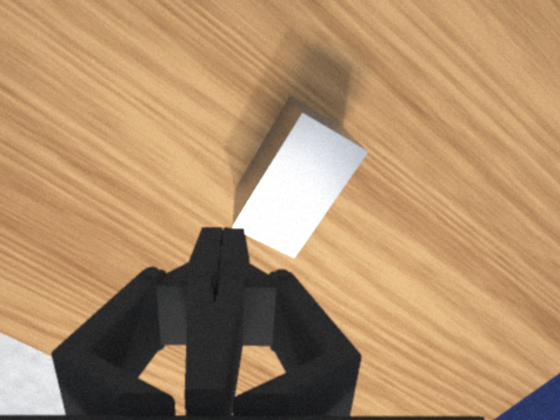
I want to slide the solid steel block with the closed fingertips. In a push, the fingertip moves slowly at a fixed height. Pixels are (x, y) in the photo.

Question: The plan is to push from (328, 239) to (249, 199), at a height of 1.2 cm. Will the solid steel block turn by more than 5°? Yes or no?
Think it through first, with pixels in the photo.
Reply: In the photo, it goes mostly left.
The center of mass is at (291, 173). Projected to the push's height, it's at (288, 163).
The push's line passes below the center of mass.
Pushing left, below the center of mass, turns it clockwise.
Answer: Yes
